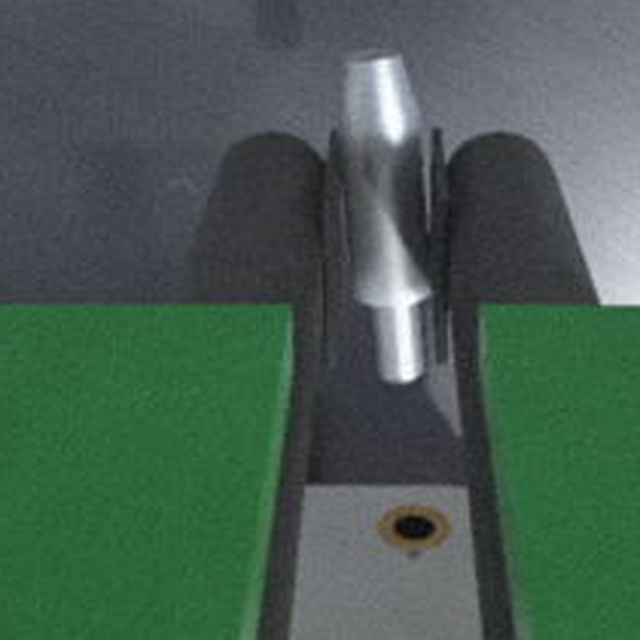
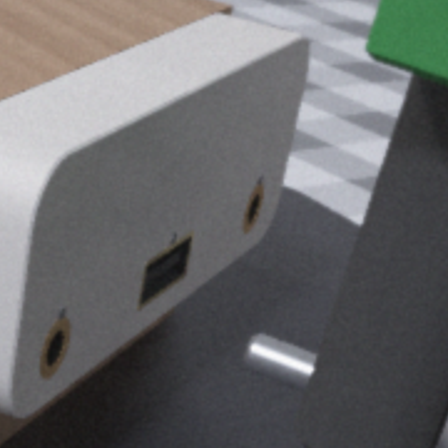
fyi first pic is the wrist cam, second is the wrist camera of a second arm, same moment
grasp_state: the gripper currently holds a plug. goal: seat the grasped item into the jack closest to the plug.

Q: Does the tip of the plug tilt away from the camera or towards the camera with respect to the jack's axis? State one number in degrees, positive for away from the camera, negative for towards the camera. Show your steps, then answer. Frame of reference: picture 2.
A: Tip at (247, 349)
10 mm back along its center line: (314, 375)
If it were straight, that would be at (314, 371)
The difference has a component of 1.8 px away from the camera
At about 1.53 px/mm, that's 1.8 / 1.53 = 1.2 mm
Its tail end leans asin(1.2 / 10) = 7° that way, so its tip points towards the camera
Answer: -7
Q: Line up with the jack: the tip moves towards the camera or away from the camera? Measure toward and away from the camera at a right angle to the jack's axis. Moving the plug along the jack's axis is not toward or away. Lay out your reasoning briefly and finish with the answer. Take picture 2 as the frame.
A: Picture 2: tip at (247, 349), jack at (55, 348)
Picture 1: tip at (401, 375), jack at (414, 527)
Let g be the gap along the axis, d the offset away from picture 2's camera, and s the offset downward in picture 2
s ≈ -8.7 mm
In picture 2 it looks 25.8 mm out along the axis: 0.93 g + 0.37 d + 0.01 s = 25.8
In picture 1 it looks -1.7 mm across the axis (right is positive): -0.91 d + 0.41 s = -1.7
Solving: g = 28.7 mm, d = -2.1 mm
Answer: Away
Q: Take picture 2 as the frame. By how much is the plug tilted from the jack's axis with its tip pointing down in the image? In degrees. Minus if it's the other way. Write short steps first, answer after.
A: Tip at (247, 349)
10 mm back along its center line: (314, 375)
If it were straight, that would be at (314, 371)
The difference has a component of 3.4 px down in the image
At about 7.3 px/mm, that's 3.4 / 7.3 = 0.5 mm
Its tail end leans asin(0.5 / 10) = 3° that way, so its tip points up in the image
Answer: -3
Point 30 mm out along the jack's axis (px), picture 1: (416, 329)
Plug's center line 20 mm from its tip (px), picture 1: (386, 217)
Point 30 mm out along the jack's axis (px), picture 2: (239, 411)
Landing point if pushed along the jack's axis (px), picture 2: (69, 290)
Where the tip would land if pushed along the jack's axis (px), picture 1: (400, 570)
